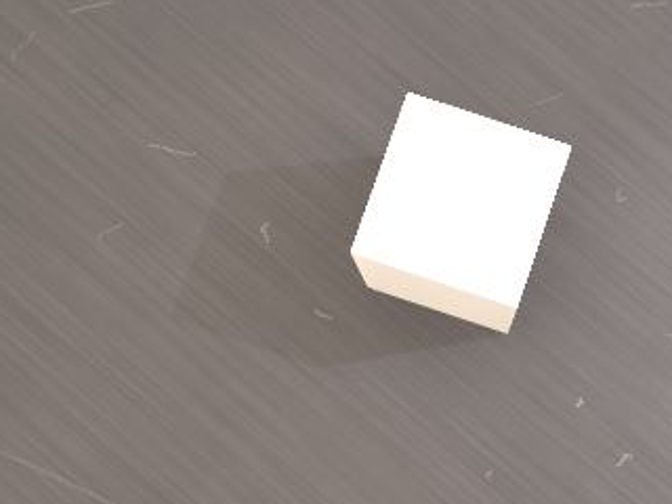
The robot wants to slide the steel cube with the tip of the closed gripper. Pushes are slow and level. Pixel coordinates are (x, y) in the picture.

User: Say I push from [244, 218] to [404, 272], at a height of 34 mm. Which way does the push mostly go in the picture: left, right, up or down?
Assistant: right

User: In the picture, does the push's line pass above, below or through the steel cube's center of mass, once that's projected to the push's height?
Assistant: Below it

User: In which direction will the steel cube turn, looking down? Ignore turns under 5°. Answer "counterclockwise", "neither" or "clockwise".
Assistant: counterclockwise
